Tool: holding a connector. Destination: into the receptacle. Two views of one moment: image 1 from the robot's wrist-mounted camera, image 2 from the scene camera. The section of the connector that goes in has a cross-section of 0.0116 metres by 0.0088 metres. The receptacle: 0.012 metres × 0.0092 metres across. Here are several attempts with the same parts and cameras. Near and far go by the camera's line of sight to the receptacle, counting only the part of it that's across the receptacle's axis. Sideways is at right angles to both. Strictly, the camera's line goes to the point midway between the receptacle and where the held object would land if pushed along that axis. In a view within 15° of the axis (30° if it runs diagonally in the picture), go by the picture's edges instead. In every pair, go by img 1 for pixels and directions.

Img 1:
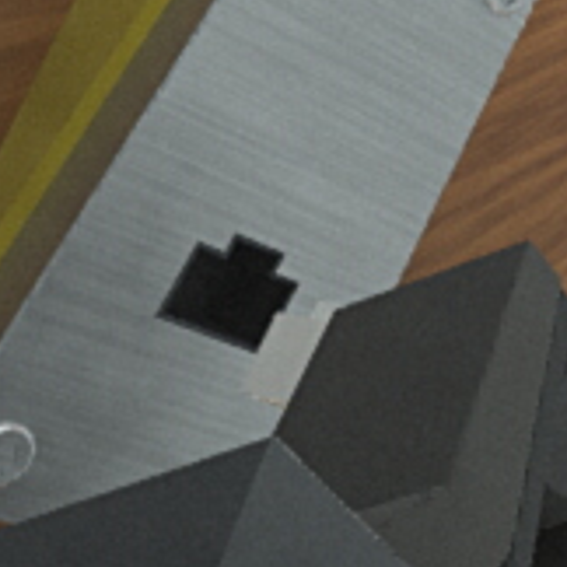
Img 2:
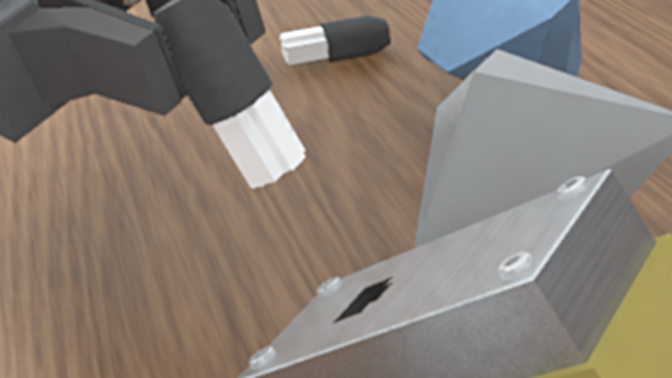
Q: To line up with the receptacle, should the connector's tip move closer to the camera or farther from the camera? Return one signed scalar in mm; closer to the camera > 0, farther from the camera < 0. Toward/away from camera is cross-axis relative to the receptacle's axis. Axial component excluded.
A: -2.7
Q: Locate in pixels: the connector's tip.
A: (309, 372)

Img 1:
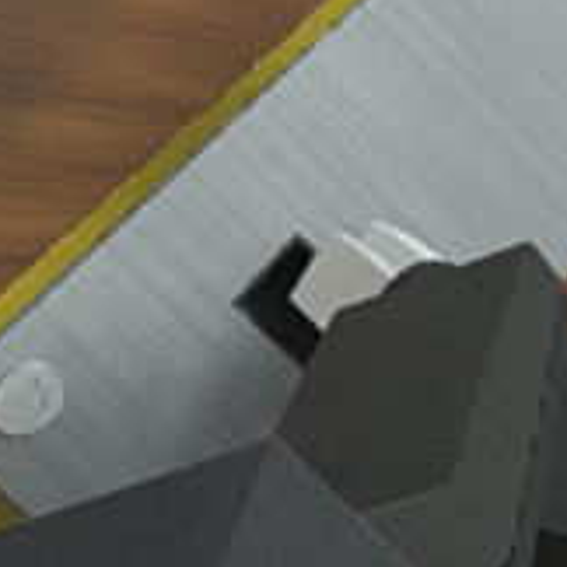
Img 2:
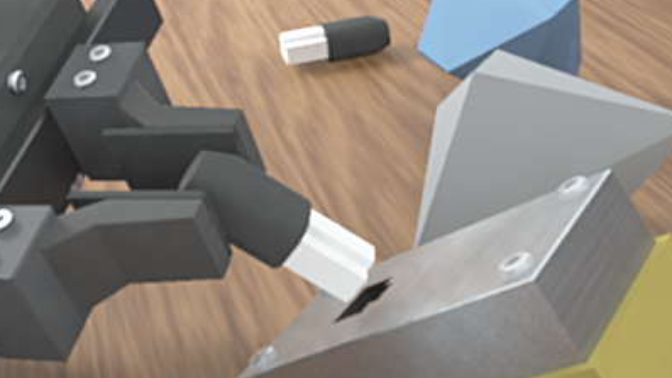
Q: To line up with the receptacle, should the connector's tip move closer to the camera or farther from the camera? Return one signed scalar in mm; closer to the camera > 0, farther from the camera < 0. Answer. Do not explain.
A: 2.9
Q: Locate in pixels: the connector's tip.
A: (360, 283)

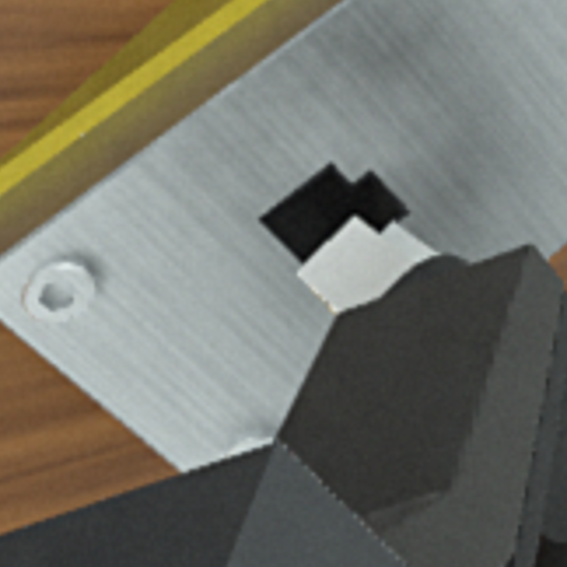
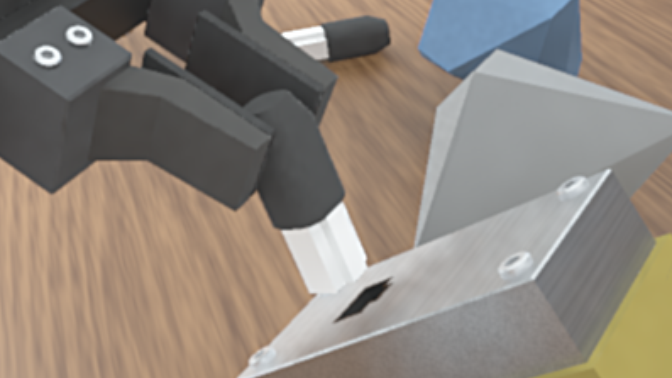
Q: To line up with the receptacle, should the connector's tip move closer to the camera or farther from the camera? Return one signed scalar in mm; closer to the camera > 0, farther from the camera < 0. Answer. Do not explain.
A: 1.9
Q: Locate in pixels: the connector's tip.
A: (361, 283)
